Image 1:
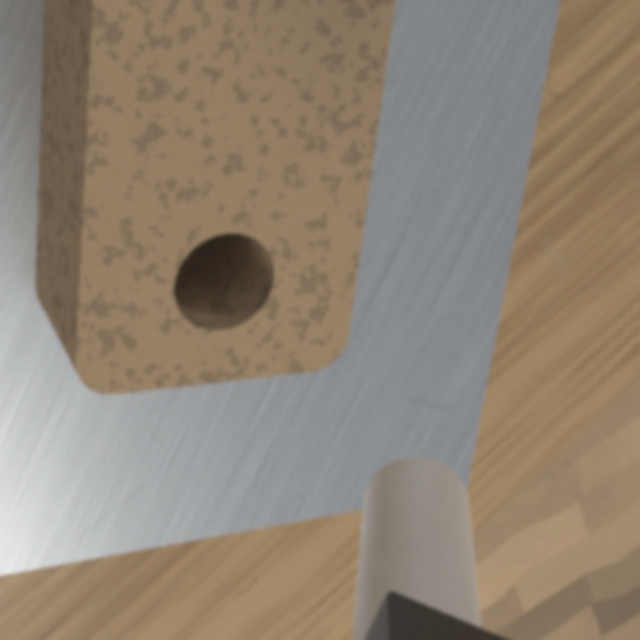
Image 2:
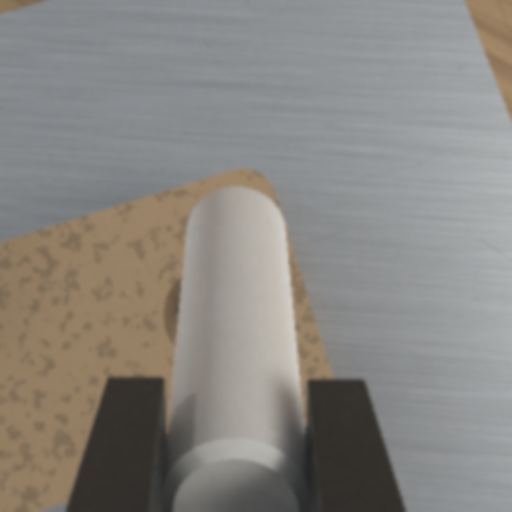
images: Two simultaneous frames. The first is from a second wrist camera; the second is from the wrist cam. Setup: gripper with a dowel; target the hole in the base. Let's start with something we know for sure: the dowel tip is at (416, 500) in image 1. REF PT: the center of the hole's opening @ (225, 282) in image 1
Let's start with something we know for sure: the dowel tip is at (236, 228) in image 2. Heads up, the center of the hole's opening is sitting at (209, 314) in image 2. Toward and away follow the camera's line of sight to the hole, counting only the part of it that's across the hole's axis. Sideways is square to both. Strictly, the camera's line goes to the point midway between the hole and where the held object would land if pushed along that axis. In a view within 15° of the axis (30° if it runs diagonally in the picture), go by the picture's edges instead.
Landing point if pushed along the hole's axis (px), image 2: (248, 247)
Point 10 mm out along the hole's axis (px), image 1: (249, 310)
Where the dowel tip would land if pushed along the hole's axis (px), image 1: (272, 335)
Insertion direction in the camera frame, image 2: [0.08, 0.28, 0.96]
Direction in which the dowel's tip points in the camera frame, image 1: [0.03, -0.25, 0.97]
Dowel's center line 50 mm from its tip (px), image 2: (235, 487)
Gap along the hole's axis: 46.8 mm
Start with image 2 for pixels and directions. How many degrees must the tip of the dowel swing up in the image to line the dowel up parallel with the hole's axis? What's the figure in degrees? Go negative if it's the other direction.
-30.5
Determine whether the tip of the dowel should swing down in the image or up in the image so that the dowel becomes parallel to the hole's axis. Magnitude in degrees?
Down, 30.5 degrees
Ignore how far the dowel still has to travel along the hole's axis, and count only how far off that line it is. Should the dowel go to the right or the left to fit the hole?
It should go to the left.
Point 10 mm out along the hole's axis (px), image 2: (205, 314)
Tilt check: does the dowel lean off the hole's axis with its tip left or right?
Left
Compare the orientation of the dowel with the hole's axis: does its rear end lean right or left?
Right
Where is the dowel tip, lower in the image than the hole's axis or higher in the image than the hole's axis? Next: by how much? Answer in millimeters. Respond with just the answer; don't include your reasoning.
Higher, 11.2 mm
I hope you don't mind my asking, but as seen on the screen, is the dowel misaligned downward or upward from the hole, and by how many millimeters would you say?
Upward, 11.2 mm
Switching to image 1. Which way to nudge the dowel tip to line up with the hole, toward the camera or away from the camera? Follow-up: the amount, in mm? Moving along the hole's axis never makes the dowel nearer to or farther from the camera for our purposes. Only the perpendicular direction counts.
Toward, 13.1 mm
